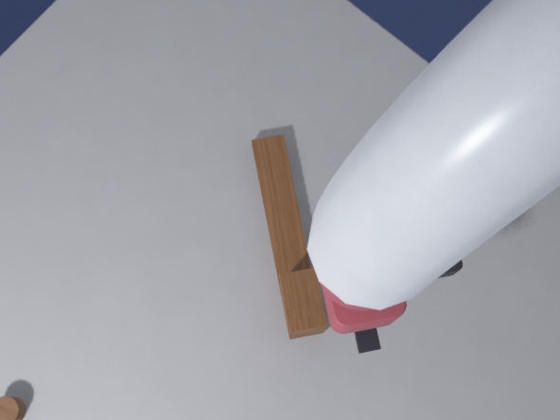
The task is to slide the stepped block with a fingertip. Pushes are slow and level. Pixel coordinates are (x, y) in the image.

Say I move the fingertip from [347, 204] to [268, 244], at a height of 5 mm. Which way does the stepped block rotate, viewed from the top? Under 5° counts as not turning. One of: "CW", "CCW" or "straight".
CCW
